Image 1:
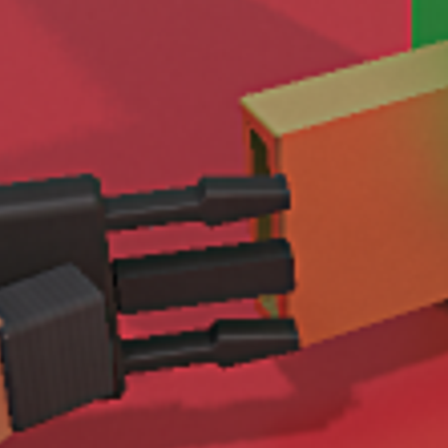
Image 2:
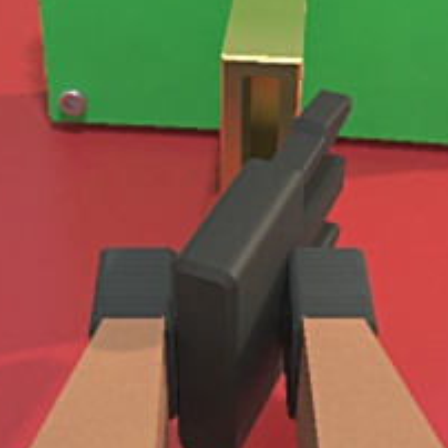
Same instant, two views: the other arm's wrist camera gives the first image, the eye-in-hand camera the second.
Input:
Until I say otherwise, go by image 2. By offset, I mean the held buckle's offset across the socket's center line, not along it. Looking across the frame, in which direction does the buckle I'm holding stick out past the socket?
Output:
To the right.
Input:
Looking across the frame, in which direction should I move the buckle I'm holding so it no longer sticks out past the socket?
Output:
To the left.
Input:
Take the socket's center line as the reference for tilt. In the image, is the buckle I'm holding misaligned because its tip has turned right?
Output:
Yes
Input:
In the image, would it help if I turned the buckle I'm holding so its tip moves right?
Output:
No
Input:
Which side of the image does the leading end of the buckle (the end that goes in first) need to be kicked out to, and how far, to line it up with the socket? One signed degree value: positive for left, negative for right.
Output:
18°
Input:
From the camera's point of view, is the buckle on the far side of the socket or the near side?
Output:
The near side
